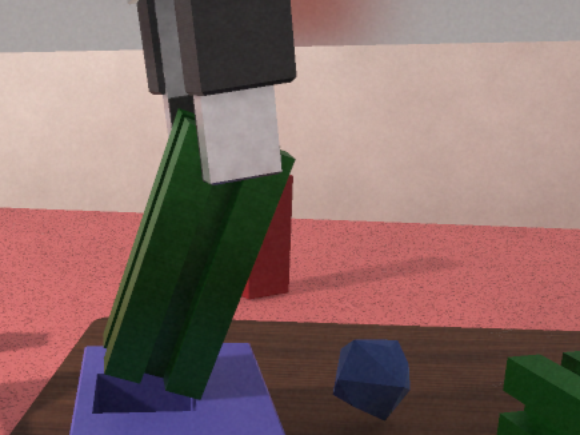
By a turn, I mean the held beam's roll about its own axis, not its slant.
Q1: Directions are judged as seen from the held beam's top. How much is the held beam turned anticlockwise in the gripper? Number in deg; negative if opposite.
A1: -4.0
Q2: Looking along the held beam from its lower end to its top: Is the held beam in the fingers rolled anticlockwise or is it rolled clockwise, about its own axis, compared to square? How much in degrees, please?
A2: 4.0° anticlockwise
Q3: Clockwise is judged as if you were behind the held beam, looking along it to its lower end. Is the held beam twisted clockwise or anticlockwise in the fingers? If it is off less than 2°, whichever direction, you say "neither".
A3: Clockwise
